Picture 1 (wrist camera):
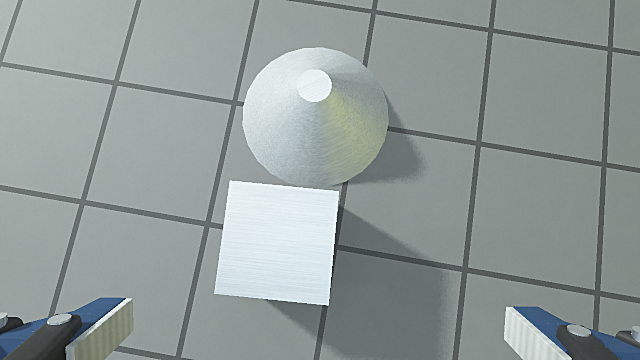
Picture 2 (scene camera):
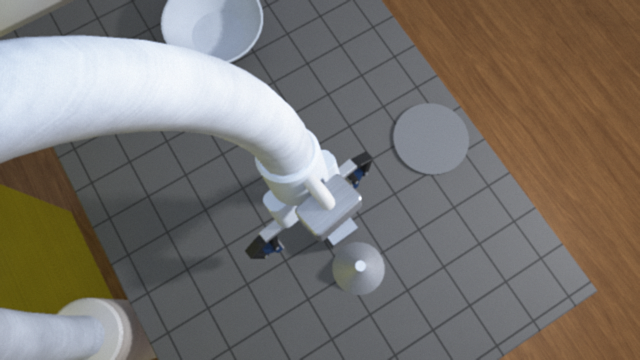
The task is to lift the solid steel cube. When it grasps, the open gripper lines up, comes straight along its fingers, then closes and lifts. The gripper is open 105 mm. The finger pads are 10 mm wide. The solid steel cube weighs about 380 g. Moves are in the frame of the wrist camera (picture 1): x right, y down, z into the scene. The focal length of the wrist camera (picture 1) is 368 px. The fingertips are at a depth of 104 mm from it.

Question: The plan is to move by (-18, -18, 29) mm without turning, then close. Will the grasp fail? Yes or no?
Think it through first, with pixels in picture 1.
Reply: Open fingertips: (124, 234) and (413, 240)
Their height above the table: 22 mm
Way in: clear.
The fingers overlap it by 16 mm from their tips.
Width at the pads: 37 mm
Once gripped, the pads press on it head-on.
Weight: about 380 g
Center of mass: (283, 241)
The pads can hold that.
Answer: No
